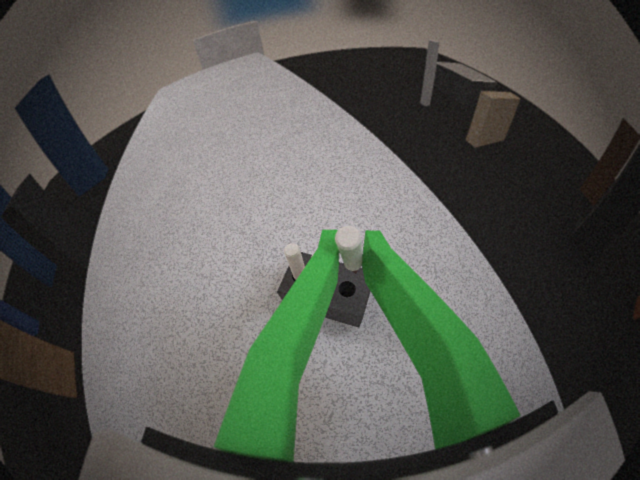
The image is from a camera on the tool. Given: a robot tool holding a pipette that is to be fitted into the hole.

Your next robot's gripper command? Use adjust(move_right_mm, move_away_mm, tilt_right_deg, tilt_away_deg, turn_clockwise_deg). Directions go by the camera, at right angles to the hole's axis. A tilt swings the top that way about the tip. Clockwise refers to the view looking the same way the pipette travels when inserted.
adjust(-4.8, -3.3, 5, 14, 0)
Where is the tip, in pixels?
[355, 272]
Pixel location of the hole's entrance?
[347, 289]
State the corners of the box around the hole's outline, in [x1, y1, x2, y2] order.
[338, 281, 355, 297]
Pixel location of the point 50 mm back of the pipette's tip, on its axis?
[351, 251]
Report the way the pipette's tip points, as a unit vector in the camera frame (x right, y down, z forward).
[0.22, 0.34, 0.92]
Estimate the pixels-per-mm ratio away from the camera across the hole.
1.2
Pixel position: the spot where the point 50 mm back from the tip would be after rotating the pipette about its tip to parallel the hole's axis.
[361, 230]
